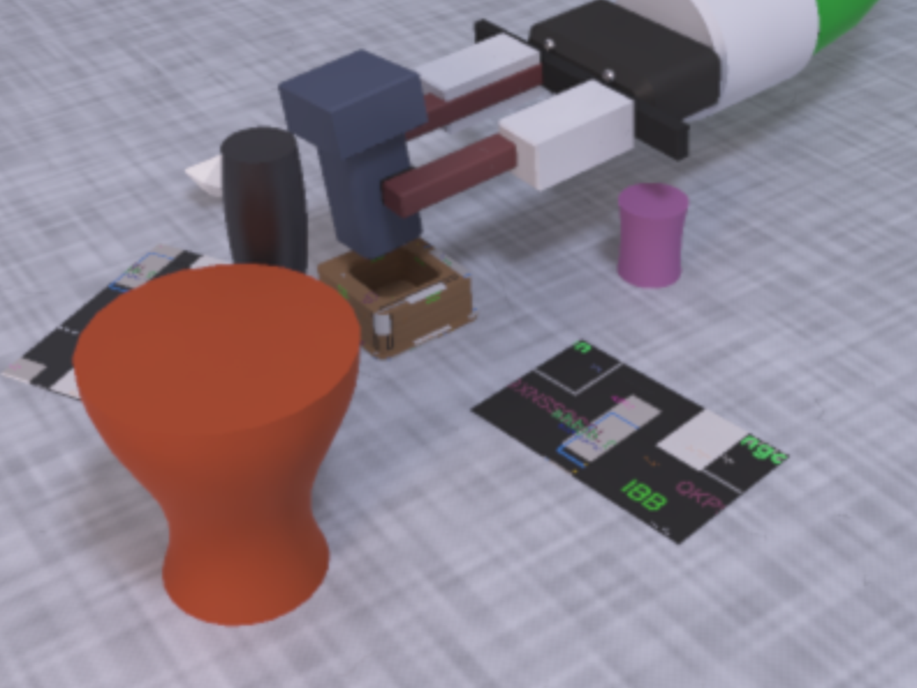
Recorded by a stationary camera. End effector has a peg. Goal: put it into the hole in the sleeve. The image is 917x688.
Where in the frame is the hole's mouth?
[393, 270]
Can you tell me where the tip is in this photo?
[380, 236]
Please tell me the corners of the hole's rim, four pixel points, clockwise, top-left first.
[343, 267], [401, 243], [444, 273], [385, 299]
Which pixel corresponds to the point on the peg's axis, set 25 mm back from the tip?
[367, 174]
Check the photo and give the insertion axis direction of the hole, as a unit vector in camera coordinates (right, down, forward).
[0.03, 0.85, 0.52]
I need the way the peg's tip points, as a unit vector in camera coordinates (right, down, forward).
[0.16, 0.86, 0.48]
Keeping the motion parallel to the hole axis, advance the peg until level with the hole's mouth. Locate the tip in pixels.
[381, 259]
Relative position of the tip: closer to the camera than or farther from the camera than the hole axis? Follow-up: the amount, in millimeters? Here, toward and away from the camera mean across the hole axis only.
7.5 mm farther
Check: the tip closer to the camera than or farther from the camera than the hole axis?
farther
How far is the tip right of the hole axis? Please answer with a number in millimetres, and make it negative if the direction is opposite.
-4.3
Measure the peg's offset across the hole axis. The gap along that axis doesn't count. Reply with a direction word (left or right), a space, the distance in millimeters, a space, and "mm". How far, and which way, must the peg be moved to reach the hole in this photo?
right 4.3 mm
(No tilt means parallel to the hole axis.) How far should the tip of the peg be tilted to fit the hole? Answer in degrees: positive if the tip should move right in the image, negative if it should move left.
-7.5°
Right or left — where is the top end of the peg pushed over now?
It is pushed over to the left.
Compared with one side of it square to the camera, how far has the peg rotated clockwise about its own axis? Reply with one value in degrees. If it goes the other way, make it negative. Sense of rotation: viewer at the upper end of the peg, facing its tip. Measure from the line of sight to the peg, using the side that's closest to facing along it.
-27.8
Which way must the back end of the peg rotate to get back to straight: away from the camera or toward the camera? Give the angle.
Toward the camera, 2.6°
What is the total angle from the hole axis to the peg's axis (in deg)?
8.0
